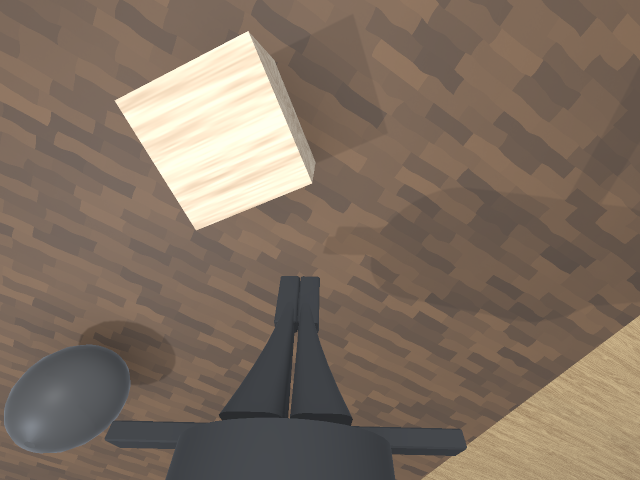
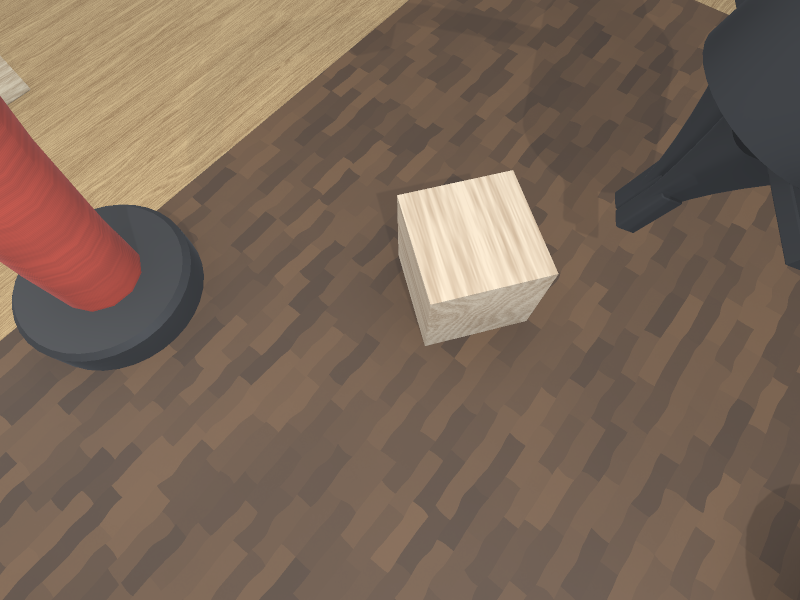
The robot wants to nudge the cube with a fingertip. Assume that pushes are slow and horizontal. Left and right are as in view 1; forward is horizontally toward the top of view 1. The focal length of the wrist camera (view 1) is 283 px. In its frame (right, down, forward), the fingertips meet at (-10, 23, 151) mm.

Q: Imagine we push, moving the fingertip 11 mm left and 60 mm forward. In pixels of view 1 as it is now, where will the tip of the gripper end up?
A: (271, 168)

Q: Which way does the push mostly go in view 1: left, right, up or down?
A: up

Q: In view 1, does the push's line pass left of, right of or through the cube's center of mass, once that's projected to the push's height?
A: Right of it

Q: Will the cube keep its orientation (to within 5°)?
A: No.
